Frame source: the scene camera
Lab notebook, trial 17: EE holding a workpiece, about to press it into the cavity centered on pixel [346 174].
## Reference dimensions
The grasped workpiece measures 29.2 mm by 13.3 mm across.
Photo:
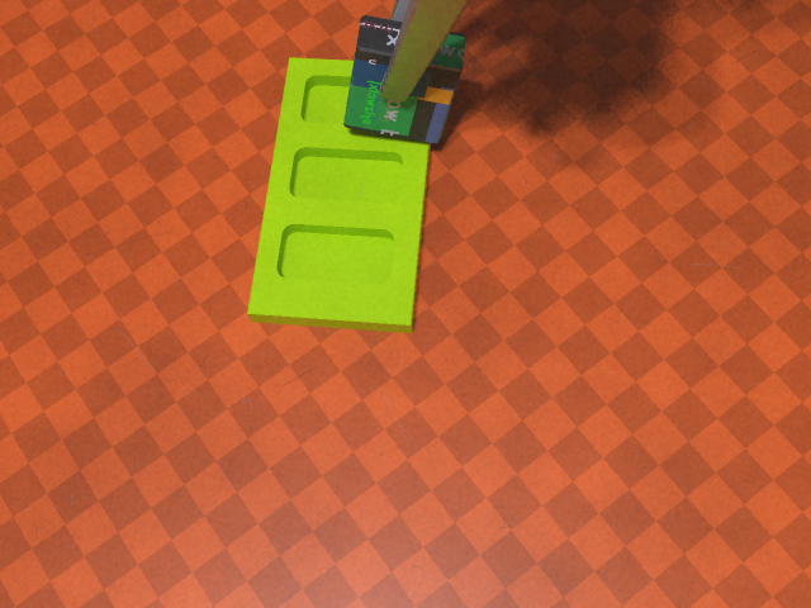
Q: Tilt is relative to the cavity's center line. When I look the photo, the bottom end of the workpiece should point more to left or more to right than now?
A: right
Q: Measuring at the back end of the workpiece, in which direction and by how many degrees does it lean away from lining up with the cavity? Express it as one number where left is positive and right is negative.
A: -14°
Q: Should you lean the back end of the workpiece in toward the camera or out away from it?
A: toward
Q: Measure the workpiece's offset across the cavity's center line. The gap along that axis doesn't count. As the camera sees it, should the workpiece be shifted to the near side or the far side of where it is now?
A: the near side
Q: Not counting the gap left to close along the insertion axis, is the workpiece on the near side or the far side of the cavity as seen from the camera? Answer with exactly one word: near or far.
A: far
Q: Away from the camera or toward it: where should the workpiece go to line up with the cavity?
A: Toward it
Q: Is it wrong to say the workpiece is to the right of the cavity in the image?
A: No
